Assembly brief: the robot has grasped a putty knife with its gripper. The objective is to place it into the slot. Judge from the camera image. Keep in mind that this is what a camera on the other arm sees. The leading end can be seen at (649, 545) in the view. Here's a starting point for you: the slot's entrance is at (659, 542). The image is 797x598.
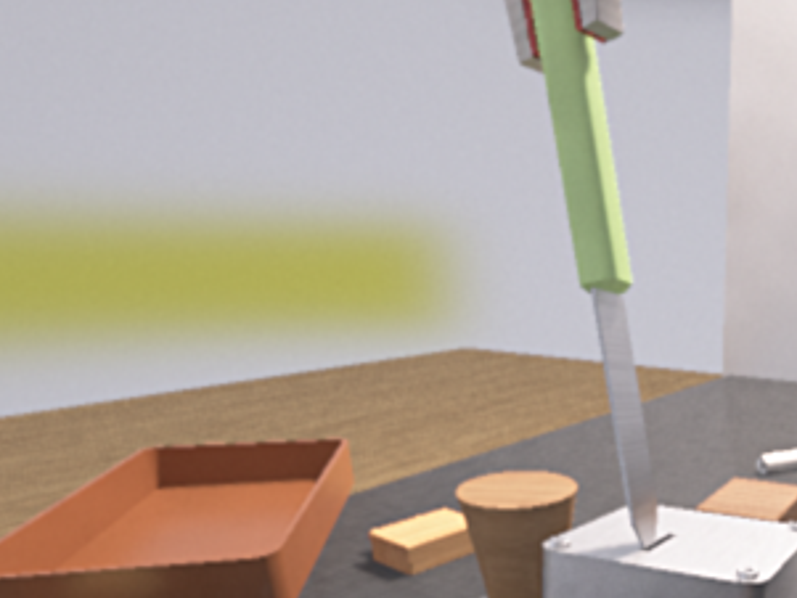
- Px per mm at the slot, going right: 3.3
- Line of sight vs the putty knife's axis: 82 degrees
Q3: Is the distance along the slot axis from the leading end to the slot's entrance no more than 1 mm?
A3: Yes
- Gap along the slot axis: 0.4 mm
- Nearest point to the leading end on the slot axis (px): (659, 540)
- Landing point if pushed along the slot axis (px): (649, 546)
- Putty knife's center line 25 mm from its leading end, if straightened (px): (652, 461)
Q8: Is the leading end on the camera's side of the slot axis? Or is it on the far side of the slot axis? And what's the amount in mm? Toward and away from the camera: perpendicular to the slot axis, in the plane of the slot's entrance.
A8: Can't tell exactly from this view: probably between 9.0 mm to the camera's side and 4.0 mm to the far side. A closer look or another angle would help.
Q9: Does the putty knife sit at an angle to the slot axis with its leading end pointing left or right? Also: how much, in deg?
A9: 12 degrees right
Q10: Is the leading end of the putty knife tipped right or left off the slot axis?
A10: Right
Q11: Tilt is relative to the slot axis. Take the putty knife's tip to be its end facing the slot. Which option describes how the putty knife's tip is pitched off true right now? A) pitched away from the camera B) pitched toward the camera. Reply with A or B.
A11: B
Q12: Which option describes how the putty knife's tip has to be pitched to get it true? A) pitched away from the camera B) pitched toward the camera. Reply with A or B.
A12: A
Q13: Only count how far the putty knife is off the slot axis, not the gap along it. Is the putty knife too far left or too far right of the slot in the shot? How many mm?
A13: Left, 3.0 mm
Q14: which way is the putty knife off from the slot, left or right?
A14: left
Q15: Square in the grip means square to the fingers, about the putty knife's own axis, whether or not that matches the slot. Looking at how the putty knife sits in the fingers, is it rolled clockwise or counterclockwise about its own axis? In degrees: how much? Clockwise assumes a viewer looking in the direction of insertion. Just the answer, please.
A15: 17 degrees counterclockwise
